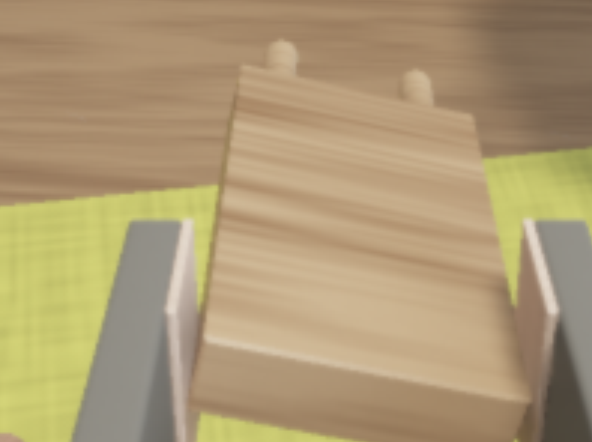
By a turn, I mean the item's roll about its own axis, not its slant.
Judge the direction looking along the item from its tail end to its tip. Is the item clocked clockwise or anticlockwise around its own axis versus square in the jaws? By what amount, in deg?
Clockwise, 14°
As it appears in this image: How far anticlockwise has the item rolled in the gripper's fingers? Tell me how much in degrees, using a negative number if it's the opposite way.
-14
